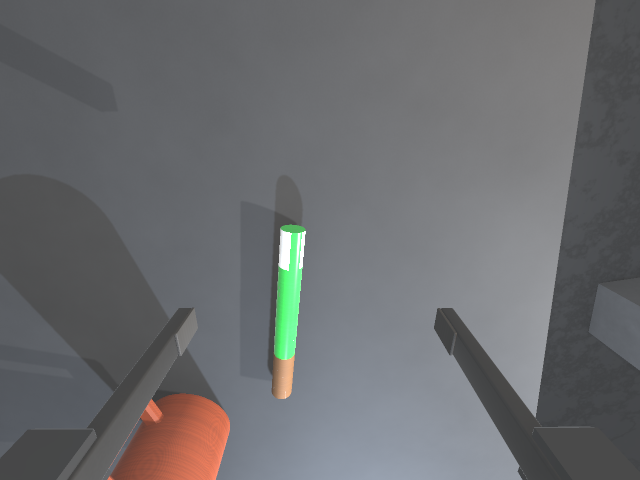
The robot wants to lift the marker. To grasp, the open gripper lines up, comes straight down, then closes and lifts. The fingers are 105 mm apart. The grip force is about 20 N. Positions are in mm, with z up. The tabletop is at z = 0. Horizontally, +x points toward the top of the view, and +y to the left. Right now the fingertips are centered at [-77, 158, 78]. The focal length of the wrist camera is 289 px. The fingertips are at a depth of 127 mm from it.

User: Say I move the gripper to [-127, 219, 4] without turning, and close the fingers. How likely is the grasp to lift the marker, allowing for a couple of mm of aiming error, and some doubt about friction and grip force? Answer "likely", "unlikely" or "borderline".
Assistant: likely

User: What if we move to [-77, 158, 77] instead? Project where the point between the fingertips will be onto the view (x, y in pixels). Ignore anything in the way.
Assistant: [315, 317]

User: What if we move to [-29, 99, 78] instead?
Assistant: [470, 212]
